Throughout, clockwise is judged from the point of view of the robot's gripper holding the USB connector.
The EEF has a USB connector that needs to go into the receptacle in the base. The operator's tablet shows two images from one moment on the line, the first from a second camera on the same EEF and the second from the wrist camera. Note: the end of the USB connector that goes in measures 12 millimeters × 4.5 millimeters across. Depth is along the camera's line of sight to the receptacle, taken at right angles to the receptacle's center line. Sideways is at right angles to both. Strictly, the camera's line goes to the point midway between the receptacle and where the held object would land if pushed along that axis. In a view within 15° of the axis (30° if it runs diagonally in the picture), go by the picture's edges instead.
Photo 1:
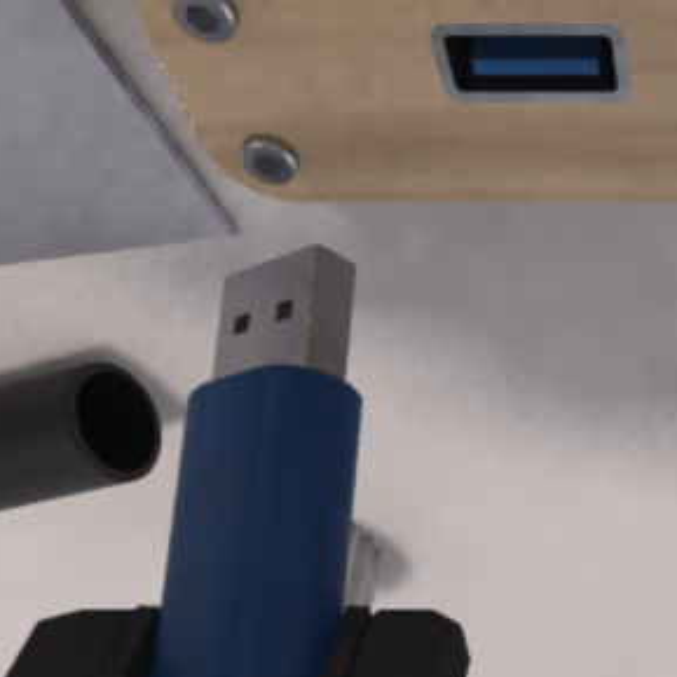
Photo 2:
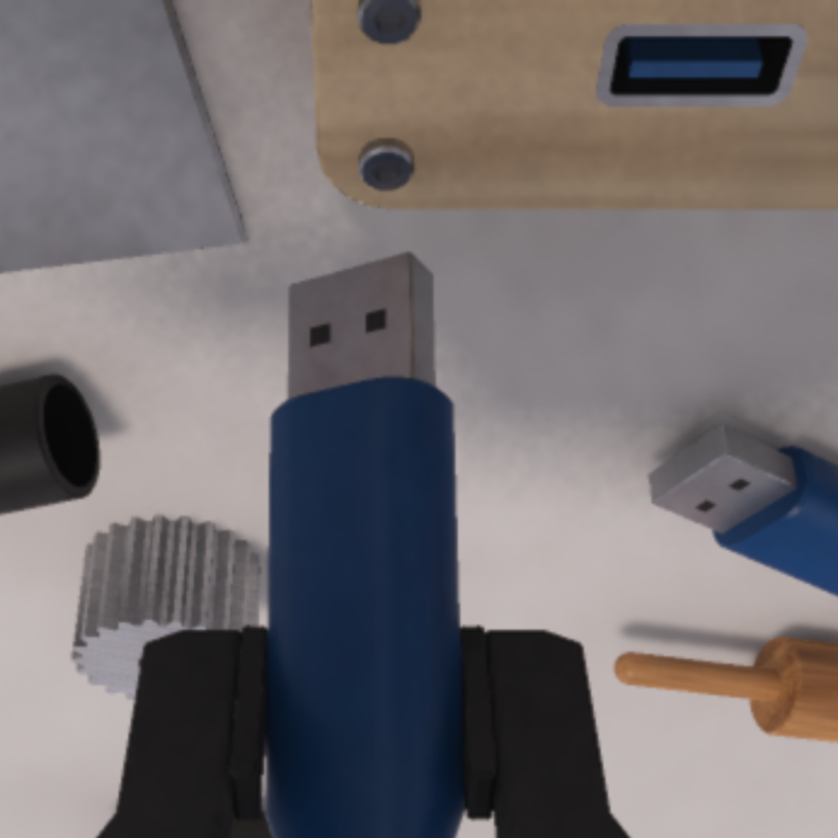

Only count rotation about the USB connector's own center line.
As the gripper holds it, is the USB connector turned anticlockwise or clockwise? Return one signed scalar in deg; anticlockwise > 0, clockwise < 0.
28

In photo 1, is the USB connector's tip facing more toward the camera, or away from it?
away
